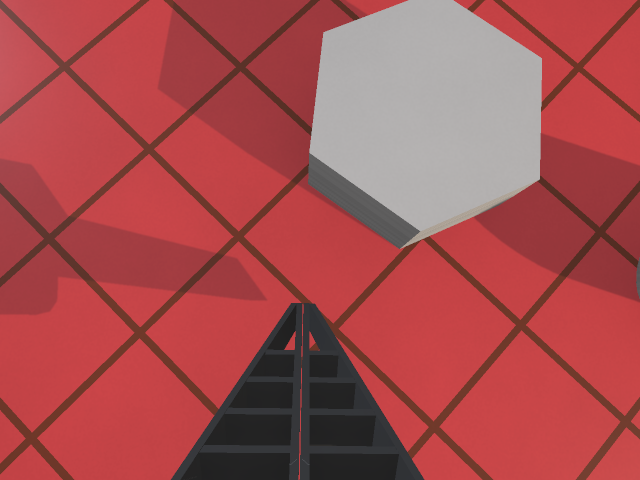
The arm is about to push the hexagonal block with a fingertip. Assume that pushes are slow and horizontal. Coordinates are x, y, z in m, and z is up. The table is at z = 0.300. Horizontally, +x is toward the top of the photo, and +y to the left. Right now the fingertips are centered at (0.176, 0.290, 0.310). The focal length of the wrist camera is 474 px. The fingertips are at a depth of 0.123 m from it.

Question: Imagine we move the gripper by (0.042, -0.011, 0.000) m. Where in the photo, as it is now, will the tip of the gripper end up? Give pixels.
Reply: (343, 161)

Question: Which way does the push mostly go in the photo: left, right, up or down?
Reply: up

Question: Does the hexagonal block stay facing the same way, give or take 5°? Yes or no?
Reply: No
